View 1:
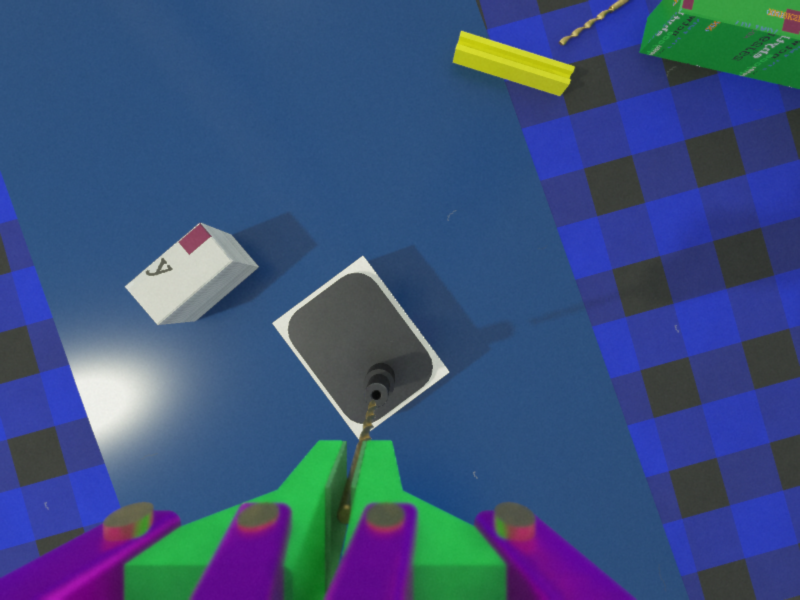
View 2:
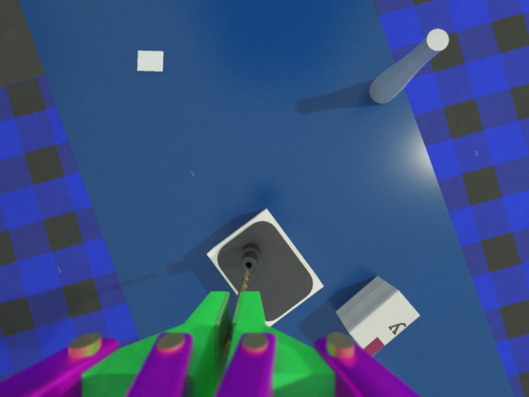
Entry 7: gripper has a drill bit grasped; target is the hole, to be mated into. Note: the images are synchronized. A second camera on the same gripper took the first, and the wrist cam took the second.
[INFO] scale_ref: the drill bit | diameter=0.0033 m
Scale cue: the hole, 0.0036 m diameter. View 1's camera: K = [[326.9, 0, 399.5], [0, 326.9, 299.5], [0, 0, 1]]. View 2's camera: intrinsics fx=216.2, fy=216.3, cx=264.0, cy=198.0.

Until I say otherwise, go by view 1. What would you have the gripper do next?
It's lined up and straight, so guide it straight in.
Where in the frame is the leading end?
[373, 404]
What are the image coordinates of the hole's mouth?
[376, 395]
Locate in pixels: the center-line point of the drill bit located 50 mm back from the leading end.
[353, 486]
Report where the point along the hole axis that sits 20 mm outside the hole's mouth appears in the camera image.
[371, 413]
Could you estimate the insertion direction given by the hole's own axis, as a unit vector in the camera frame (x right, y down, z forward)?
[0.00, 0.00, 1.00]
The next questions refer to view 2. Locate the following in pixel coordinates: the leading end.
[247, 271]
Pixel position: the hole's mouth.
[248, 265]
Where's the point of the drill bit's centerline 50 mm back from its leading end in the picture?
[233, 328]
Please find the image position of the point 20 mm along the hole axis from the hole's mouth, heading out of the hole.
[245, 278]
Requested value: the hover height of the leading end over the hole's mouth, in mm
10.3 mm
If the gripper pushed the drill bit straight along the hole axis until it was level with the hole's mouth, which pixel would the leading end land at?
[248, 265]
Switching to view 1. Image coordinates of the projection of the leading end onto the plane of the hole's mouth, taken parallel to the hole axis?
[375, 395]
